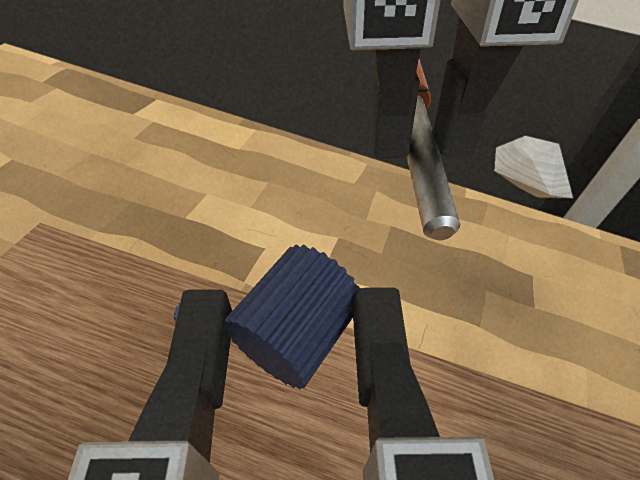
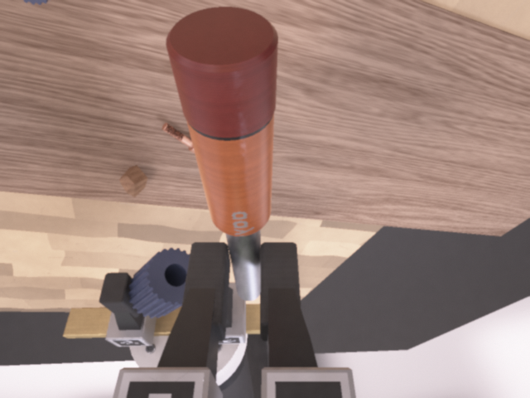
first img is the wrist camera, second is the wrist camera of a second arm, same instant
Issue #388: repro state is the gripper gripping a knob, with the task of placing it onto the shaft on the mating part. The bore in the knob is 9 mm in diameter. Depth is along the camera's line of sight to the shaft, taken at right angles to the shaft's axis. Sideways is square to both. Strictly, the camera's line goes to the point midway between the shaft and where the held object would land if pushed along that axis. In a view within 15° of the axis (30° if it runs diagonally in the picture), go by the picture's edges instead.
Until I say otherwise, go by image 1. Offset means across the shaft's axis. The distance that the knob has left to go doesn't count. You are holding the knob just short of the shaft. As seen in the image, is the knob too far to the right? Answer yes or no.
No
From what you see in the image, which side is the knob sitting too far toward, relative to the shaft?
The left
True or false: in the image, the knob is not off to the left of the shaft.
False
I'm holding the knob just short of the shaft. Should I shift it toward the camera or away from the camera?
I should shift it toward the camera.
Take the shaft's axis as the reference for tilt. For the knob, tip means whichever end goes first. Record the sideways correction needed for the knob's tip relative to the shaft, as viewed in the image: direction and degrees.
Left, 34°
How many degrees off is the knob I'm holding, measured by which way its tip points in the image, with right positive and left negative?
34°
